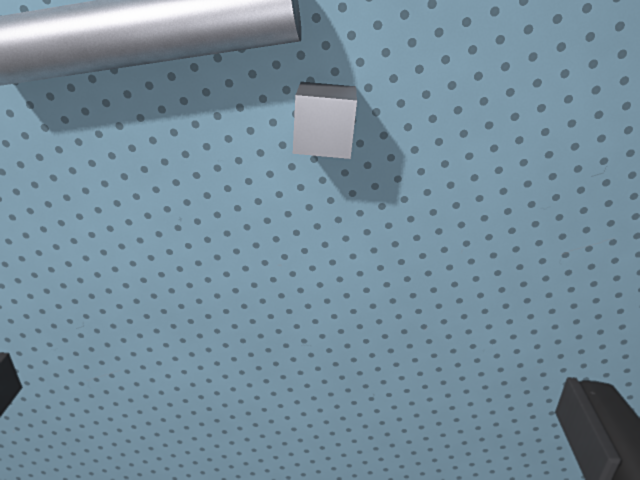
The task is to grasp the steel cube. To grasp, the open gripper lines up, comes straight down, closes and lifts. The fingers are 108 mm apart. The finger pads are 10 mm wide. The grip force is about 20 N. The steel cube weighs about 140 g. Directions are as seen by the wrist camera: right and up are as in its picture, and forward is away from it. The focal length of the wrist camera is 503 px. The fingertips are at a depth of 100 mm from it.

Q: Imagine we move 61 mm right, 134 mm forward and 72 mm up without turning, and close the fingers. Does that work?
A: No.
